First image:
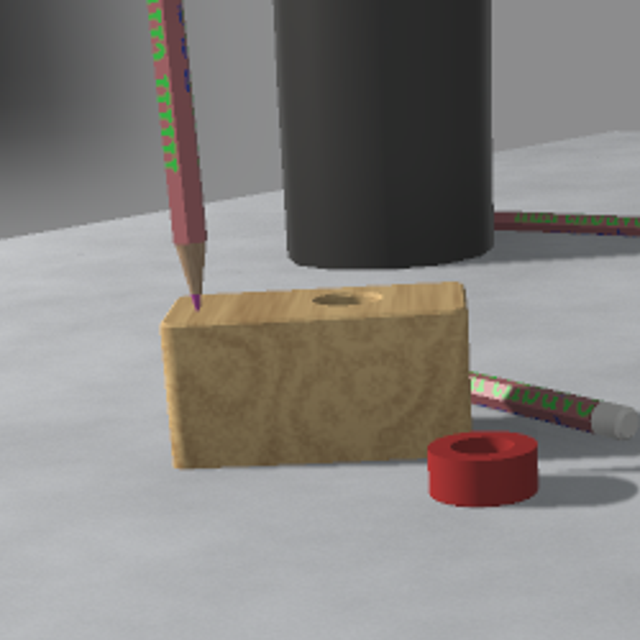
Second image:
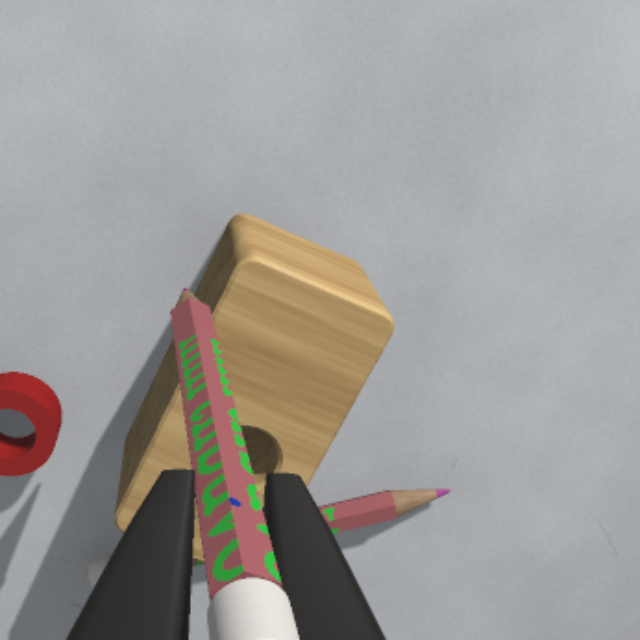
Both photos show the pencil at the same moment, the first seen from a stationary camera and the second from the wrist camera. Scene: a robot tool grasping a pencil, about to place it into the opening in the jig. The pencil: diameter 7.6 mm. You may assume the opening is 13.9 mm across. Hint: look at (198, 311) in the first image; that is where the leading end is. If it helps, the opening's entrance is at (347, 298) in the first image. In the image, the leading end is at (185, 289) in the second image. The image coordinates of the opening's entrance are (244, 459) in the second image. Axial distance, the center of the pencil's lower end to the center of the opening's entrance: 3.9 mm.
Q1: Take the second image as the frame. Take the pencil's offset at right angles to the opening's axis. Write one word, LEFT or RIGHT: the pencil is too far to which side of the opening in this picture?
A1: LEFT
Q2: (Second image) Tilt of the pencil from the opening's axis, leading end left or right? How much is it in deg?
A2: Left, 4 degrees
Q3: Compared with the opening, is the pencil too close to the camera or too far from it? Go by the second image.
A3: Too close
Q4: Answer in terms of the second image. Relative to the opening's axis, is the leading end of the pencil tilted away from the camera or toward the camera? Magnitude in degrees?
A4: 0 degrees
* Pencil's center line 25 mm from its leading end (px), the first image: (184, 187)
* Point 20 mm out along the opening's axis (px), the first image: (342, 206)
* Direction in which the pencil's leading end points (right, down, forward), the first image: [0.08, 0.96, 0.28]
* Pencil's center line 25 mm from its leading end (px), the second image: (196, 345)
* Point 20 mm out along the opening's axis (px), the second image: (251, 519)
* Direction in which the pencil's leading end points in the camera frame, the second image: [-0.10, -0.30, 0.95]
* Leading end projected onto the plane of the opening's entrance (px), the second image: (185, 282)
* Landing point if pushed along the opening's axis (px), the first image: (199, 329)
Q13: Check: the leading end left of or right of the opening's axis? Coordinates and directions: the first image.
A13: Left
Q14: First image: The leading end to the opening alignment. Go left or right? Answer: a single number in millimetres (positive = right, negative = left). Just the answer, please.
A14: 32.0
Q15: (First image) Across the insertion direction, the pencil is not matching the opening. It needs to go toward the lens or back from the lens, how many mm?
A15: Back from the lens, 23.5 mm.
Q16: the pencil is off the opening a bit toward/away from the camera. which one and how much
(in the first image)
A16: toward, 23.5 mm
